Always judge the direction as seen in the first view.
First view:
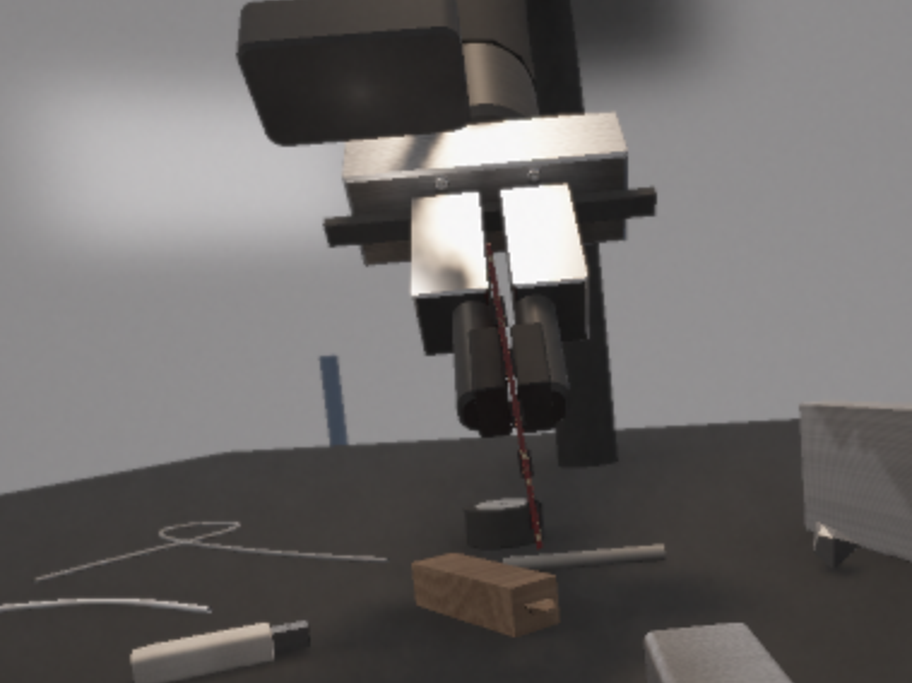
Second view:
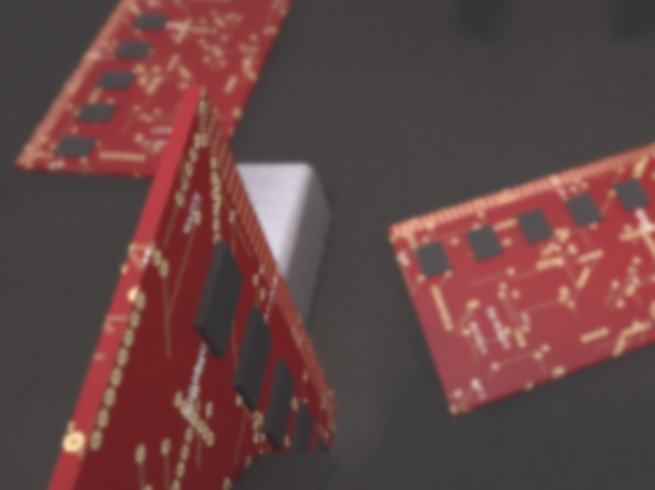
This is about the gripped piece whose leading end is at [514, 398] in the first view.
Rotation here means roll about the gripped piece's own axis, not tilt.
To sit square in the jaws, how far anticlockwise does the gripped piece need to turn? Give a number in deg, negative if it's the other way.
-3.1
